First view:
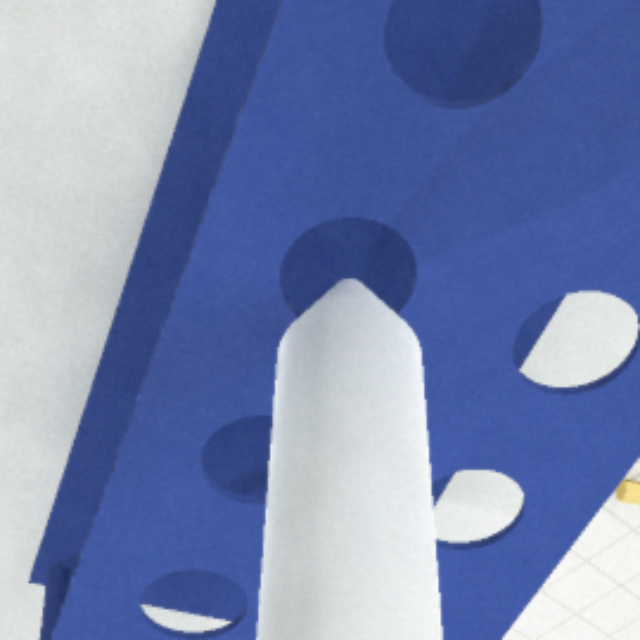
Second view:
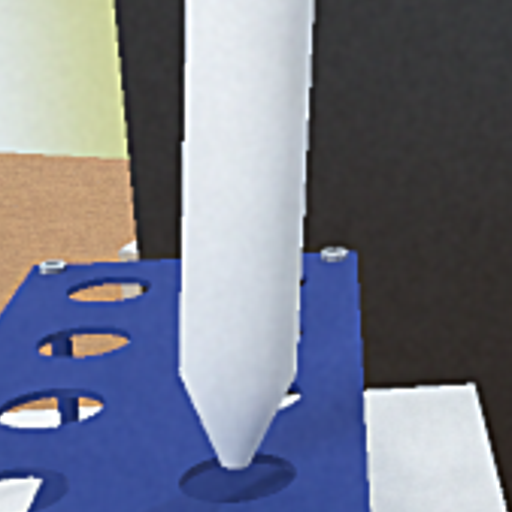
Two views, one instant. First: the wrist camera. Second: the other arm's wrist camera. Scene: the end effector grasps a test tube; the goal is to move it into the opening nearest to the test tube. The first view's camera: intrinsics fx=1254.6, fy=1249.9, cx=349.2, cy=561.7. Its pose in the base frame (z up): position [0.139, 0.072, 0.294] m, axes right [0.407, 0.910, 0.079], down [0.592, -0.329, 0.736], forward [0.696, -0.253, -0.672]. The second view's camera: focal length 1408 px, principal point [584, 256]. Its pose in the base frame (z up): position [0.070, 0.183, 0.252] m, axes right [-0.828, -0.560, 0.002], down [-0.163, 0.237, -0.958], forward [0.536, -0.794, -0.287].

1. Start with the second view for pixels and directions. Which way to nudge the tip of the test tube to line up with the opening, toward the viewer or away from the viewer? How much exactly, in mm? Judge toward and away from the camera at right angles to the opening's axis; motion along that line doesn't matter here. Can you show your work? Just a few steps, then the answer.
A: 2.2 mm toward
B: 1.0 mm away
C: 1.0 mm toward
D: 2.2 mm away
The second view: tip at [235, 462], opening at [238, 477]
The first view: tip at [349, 293], opening at [348, 277]
Let g be the gap along the axis, d the offset away from the second view's camera, and s the offset to the right in the second view
s ≈ -0.3 mm
In the second view it looks 2.4 mm out along the axis: 0.91 g + 0.42 d = 2.4
In the first view it looks 2.1 mm out along the axis: 0.57 g + 0.75 d - 0.32 s = 2.1
Solving: g = 2.2 mm, d = 1.0 mm
=> C

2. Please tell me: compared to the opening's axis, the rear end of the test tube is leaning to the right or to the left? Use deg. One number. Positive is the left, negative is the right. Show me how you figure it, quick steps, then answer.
Tip at [235, 462]
50 mm back along its center line: [245, 168]
If it were straight, that would be at [212, 165]
The difference has a component of 32.1 px to the right
At about 6.74 px/mm, that's 32.1 / 6.74 = 4.8 mm
Its rear end leans asin(4.8 / 50) = 6° that way, so its tip points to the left
=> -6

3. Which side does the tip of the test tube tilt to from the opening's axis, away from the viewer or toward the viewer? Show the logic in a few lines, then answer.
Tip at [235, 462]
50 mm back along its center line: [245, 168]
If it were straight, that would be at [212, 165]
The difference has a component of 3.1 px toward the viewer
At about 1.44 px/mm, that's 3.1 / 1.44 = 2.2 mm
Its rear end leans asin(2.2 / 50) = 3° that way, so its tip points away from the viewer
=> away
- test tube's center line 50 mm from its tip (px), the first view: [349, 545]
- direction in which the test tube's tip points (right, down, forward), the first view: [0.00, -0.69, 0.72]
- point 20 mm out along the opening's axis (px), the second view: [229, 363]
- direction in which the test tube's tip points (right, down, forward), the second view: [-0.11, 0.95, 0.30]
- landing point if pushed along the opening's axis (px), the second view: [236, 474]
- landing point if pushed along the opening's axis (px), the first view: [348, 283]
